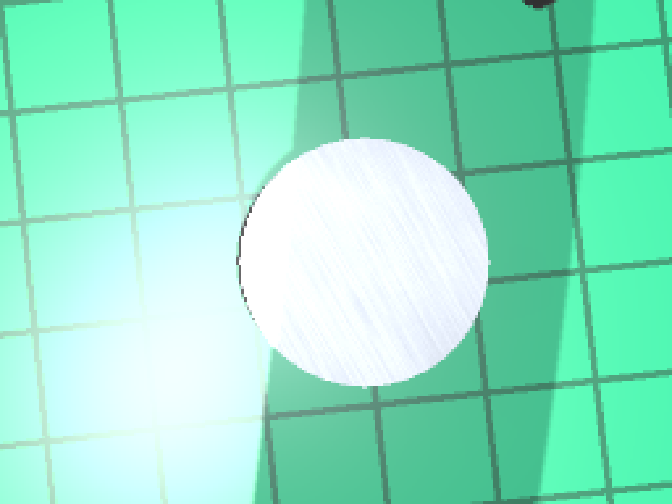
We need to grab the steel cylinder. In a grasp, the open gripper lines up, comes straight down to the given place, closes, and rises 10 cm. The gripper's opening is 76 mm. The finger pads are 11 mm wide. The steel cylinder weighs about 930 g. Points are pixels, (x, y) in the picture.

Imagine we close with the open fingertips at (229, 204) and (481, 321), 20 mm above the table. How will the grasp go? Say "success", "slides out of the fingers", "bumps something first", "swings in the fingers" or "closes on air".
success
